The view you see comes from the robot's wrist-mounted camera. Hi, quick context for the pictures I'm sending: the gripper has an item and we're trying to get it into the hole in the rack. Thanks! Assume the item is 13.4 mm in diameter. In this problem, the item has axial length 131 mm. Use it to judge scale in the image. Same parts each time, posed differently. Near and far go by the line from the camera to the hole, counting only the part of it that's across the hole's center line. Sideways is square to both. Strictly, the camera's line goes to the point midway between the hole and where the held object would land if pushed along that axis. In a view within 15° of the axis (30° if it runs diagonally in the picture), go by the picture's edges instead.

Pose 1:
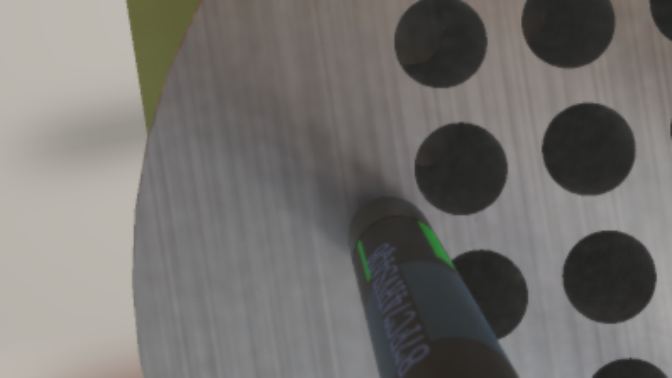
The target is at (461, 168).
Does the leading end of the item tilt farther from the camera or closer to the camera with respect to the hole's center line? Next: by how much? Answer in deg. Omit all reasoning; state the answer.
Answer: 0 degrees

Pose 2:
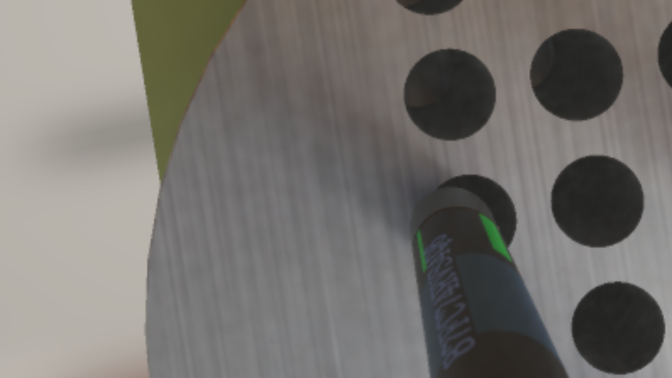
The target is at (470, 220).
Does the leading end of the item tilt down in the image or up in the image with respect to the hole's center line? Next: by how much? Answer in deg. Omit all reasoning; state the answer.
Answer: 1 degree up
